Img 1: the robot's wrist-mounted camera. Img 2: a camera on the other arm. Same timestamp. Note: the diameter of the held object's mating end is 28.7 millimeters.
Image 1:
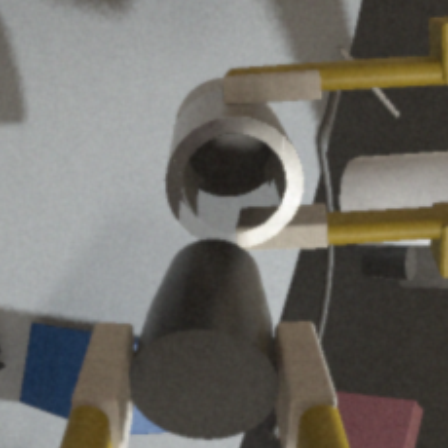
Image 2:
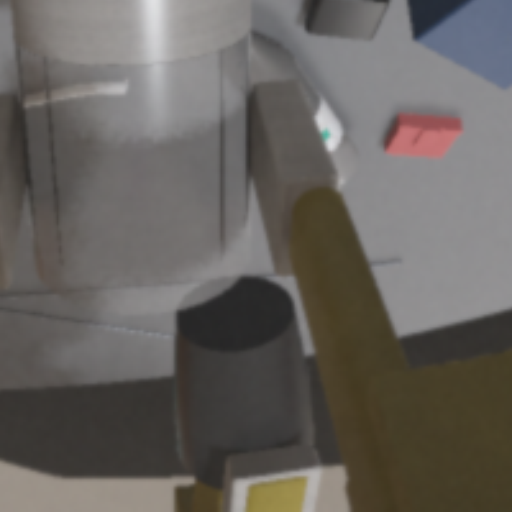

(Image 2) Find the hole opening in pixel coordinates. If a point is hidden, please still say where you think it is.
(141, 252)
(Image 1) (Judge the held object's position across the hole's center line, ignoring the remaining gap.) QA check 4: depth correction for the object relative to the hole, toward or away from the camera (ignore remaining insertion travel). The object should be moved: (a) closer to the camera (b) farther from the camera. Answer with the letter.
a
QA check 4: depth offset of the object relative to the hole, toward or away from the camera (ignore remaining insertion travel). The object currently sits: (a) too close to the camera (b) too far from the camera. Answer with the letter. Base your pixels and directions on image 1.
b
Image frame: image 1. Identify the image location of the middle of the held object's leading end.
(213, 279)
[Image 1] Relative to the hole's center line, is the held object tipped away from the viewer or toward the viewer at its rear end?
Away
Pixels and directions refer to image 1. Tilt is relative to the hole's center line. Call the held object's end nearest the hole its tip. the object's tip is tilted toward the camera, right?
yes
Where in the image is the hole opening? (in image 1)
(234, 184)
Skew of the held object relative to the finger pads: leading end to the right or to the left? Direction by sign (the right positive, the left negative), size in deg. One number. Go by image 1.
4
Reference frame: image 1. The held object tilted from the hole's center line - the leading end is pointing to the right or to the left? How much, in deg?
Right, 4°
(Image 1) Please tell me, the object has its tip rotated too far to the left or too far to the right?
Too far to the right.
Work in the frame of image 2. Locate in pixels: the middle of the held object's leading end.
(235, 311)
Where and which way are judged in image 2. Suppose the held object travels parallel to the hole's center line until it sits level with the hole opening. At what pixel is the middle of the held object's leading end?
(236, 225)
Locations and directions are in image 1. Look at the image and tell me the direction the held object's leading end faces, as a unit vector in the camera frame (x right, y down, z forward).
[0.10, -0.37, 0.92]
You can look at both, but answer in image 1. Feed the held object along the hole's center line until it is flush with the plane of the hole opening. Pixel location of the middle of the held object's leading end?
(212, 246)
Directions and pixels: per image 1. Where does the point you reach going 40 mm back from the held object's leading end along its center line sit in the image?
(203, 385)
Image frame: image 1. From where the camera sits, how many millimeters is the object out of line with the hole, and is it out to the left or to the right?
7.5 mm, to the left
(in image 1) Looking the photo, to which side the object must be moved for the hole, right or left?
Right
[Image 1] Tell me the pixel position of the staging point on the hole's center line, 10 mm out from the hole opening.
(236, 197)
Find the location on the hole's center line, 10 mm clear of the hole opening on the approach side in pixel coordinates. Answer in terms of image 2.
(143, 297)
